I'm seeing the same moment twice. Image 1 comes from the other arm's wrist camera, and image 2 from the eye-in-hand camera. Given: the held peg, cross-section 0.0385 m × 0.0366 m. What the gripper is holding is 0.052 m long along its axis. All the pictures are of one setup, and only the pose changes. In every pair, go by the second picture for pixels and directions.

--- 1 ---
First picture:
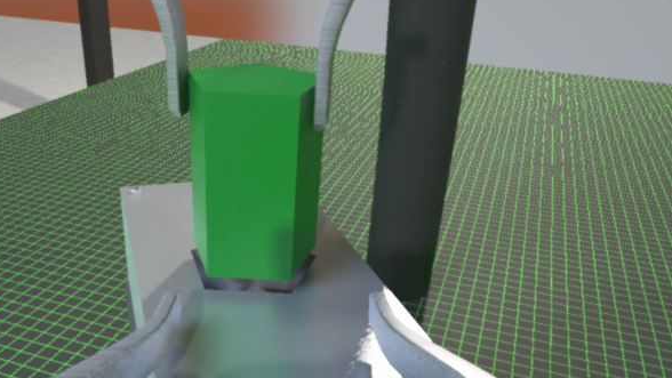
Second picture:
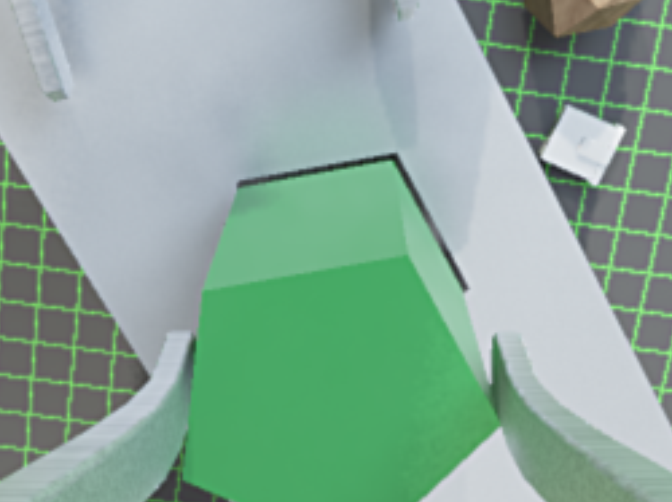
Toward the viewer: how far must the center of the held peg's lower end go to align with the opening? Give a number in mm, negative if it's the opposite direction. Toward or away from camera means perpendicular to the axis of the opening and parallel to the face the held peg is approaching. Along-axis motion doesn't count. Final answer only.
-0.5

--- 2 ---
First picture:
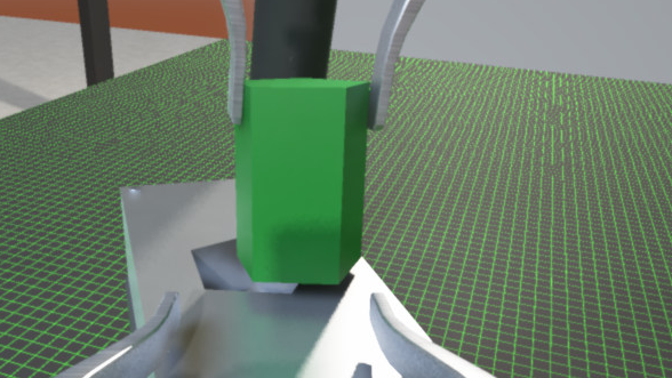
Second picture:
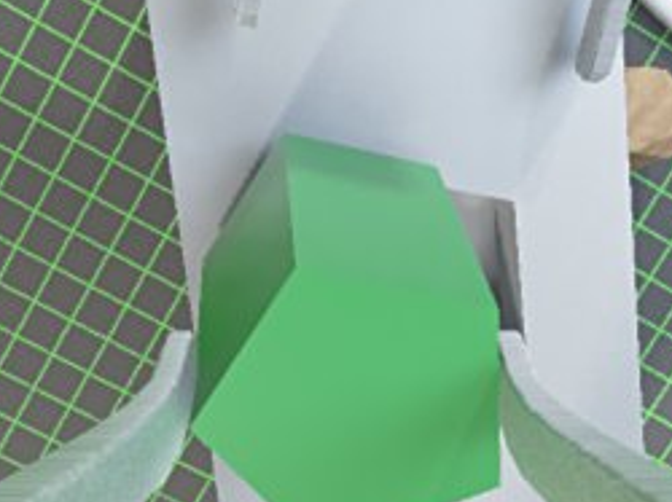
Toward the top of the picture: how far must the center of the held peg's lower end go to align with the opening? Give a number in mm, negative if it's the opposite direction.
-7.9

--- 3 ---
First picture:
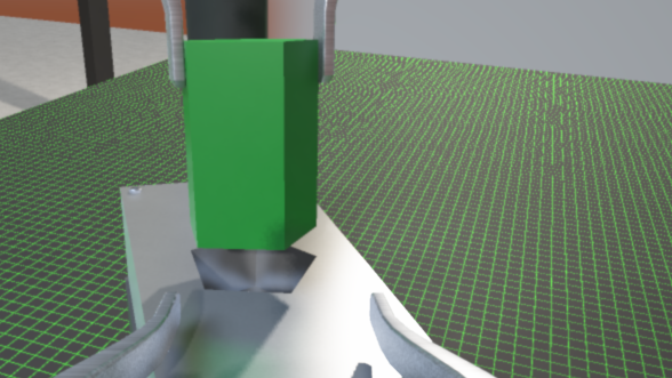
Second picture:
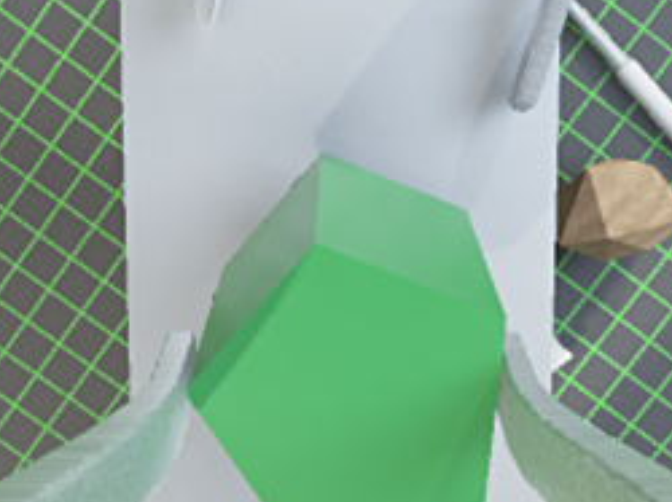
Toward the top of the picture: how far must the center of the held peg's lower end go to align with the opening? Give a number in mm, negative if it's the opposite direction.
-5.6

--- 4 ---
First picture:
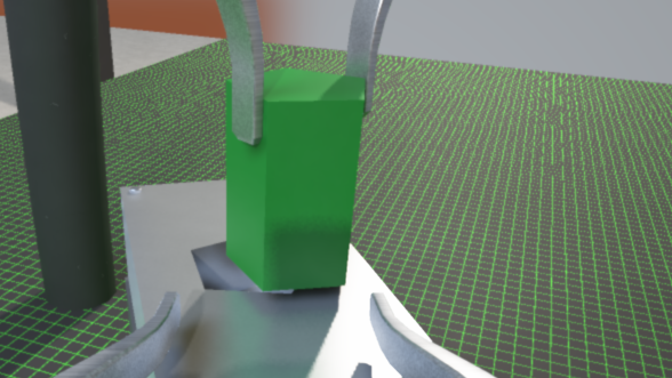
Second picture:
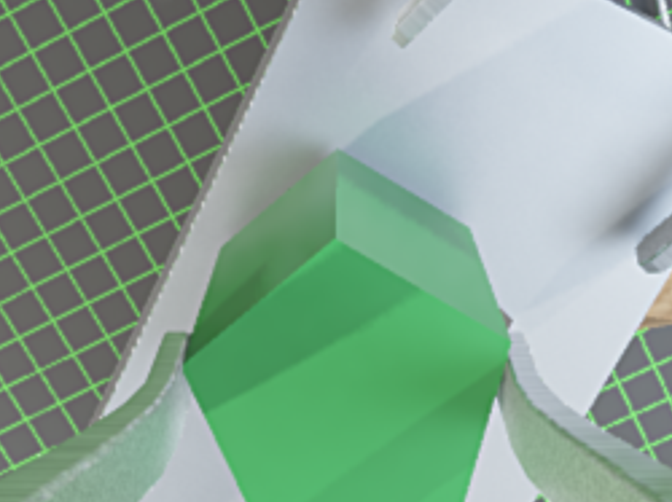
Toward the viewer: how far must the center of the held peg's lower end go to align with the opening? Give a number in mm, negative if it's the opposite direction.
-12.5

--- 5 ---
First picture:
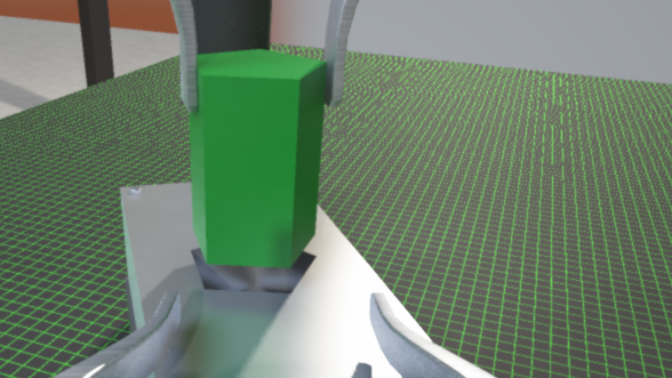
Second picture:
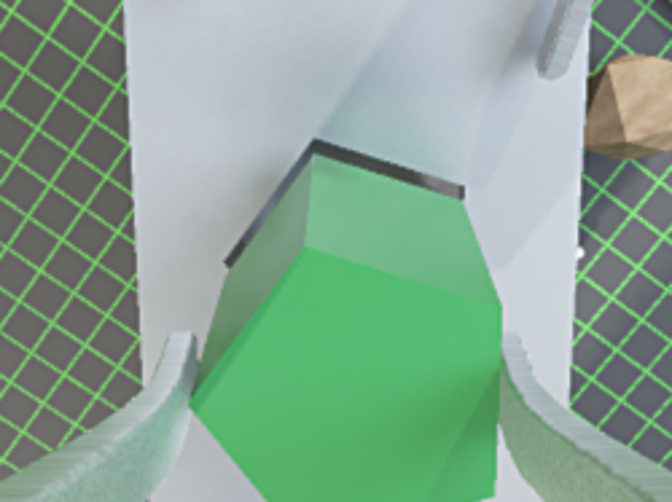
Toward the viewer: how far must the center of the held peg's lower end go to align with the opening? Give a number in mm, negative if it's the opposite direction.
0.0

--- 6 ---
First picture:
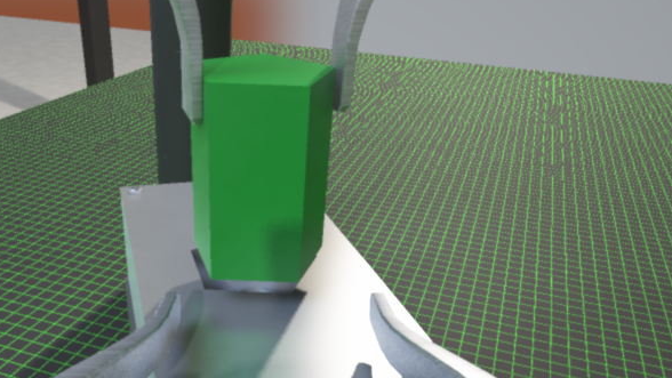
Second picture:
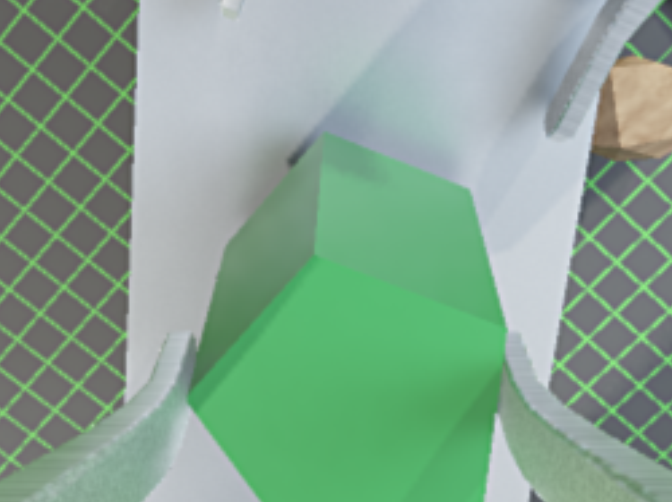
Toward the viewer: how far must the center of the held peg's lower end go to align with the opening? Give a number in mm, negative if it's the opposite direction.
-9.2
